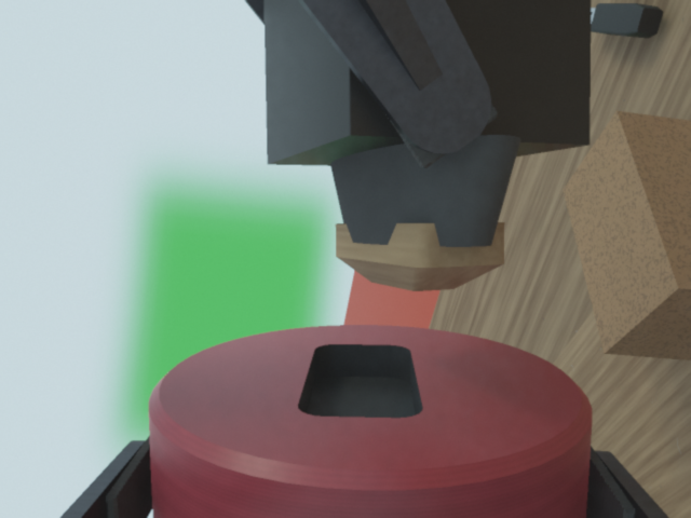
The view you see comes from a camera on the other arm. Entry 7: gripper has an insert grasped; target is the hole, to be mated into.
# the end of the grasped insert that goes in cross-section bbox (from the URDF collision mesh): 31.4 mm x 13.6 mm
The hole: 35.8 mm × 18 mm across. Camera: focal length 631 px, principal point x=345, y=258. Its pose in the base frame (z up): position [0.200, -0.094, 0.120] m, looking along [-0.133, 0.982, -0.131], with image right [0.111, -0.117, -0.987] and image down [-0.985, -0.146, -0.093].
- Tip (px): x=410, y=285
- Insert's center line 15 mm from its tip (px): x=409, y=186
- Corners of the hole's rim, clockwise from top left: x=316, y=343, x=409, y=345, x=425, y=418, x=294, y=415
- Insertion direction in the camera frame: [-0.01, 0.99, 0.15]
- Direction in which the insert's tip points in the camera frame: [0.01, 1.00, 0.06]
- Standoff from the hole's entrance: 1.62 cm
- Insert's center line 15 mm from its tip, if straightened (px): x=412, y=186
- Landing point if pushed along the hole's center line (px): x=408, y=386
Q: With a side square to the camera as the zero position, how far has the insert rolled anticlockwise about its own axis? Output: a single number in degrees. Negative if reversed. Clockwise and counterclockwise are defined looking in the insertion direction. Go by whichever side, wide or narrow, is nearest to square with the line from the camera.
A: 27
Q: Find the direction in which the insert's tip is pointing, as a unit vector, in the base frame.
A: [-0.99, -0.09, -0.11]
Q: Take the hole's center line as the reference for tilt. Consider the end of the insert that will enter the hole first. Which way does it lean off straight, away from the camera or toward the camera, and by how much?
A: Toward the camera, 5°
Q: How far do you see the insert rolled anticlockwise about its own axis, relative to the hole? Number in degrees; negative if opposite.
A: 24
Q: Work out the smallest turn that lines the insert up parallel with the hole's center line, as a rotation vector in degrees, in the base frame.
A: [1, 0, -5]
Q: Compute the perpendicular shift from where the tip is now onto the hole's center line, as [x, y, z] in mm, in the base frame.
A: [-0.7, 6.4, 6.5]
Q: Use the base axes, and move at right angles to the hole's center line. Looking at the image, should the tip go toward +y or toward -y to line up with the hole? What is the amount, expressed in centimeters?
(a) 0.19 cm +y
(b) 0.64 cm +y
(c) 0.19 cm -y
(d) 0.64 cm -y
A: b
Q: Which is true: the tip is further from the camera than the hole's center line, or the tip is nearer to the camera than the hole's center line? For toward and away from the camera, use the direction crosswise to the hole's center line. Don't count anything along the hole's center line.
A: Nearer
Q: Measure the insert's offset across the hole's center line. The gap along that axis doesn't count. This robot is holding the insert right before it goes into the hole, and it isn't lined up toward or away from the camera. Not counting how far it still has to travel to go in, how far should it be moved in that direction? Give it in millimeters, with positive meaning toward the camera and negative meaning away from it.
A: -5.2 mm
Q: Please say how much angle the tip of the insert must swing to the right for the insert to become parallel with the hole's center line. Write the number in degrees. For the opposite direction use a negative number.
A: -1
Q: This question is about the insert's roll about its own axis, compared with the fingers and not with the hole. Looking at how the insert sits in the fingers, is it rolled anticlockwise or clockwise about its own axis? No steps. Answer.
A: Anticlockwise
